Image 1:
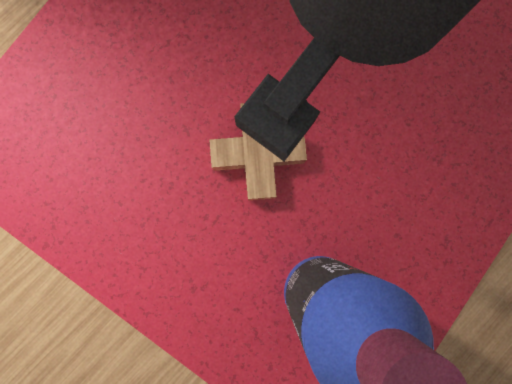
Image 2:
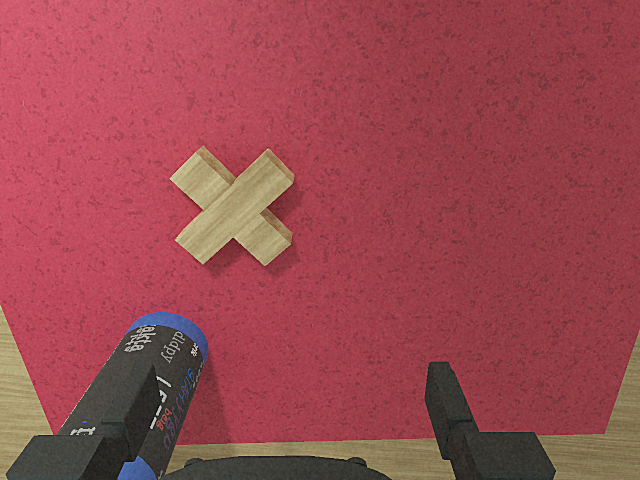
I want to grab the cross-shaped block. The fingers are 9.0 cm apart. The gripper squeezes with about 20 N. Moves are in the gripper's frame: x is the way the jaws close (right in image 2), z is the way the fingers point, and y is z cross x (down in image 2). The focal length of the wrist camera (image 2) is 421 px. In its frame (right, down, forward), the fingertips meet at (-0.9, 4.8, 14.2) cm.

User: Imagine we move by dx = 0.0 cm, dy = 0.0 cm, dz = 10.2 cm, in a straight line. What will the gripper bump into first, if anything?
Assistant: Nothing

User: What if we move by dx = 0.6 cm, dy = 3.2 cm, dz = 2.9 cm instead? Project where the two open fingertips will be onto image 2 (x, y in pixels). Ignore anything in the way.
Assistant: (208, 391) and (417, 389)

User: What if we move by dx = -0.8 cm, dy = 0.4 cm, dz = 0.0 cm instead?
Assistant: (136, 391) and (400, 389)

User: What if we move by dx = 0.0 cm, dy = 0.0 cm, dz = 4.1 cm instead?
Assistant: (191, 313) and (403, 312)

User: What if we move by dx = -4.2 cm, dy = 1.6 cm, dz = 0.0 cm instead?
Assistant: (48, 419) and (303, 417)

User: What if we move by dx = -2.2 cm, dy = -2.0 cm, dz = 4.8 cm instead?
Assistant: (139, 263) and (352, 262)

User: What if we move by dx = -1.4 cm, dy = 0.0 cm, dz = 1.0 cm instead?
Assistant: (130, 362) and (381, 360)

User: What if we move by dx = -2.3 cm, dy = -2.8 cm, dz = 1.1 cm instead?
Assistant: (87, 294) and (356, 292)
